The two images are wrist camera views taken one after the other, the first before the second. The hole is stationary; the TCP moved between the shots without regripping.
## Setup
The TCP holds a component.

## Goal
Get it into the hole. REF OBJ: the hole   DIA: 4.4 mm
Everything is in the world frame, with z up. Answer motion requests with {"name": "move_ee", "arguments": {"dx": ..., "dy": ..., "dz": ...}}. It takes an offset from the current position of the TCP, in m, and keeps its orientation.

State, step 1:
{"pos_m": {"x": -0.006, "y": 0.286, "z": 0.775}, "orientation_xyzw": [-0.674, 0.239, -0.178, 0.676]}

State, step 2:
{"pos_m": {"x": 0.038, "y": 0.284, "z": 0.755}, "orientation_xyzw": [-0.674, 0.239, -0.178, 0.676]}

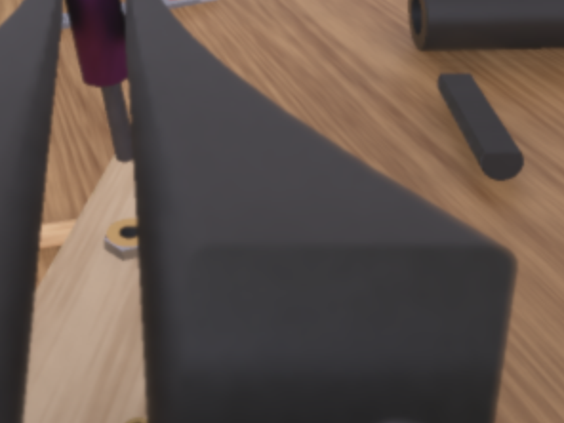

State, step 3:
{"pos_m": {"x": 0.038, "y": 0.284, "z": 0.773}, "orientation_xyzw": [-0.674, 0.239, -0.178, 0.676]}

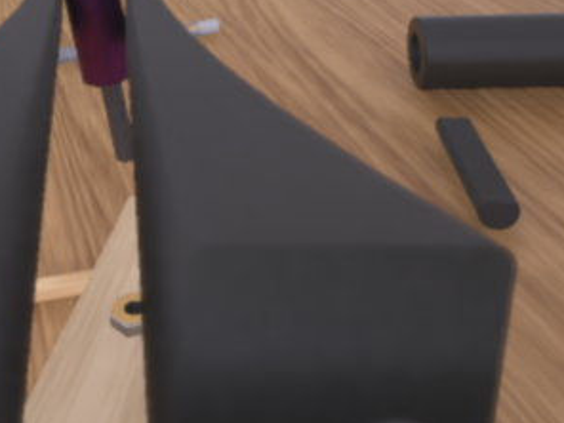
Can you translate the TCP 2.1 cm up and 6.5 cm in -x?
{"name": "move_ee", "arguments": {"dx": -0.065, "dy": 0.000, "dz": 0.021}}

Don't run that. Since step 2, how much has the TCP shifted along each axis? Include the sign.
{"x": 0.000, "y": 0.000, "z": 0.018}

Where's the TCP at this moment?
{"x": 0.038, "y": 0.284, "z": 0.773}
